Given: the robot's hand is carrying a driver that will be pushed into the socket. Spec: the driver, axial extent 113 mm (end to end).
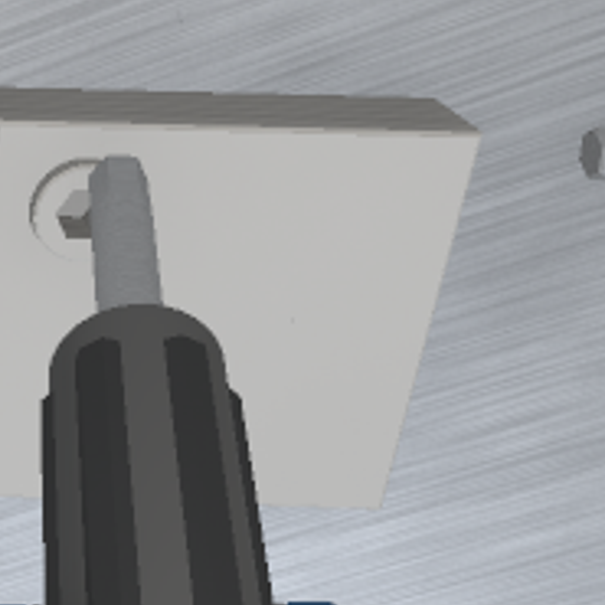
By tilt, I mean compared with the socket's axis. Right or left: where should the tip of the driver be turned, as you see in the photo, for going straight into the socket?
left
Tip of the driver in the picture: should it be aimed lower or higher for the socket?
lower
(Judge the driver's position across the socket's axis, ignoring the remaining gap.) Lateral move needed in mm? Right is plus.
-3 mm
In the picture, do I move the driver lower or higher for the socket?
Move it lower in the picture.
